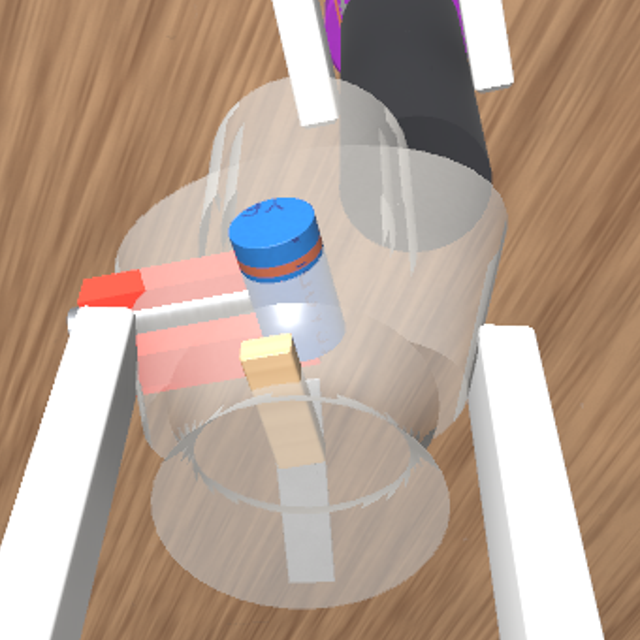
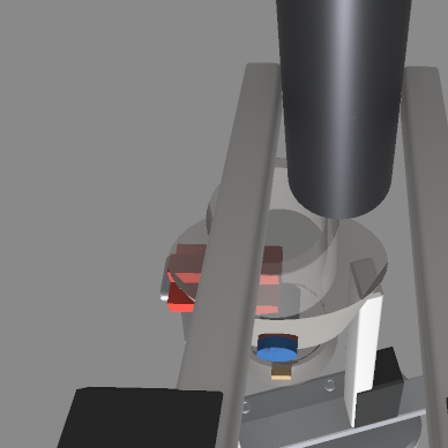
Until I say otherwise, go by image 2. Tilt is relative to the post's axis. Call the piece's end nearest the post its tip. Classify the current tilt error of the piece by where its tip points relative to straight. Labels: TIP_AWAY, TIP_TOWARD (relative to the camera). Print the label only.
TIP_TOWARD
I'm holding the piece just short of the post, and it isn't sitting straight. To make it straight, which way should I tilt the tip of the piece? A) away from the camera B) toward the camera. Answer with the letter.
A
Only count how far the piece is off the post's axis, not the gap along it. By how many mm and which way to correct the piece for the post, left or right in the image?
15.4 mm right
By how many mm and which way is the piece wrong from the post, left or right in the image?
15.4 mm left
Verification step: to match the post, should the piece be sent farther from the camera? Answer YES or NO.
YES
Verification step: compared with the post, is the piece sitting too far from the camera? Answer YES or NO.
NO
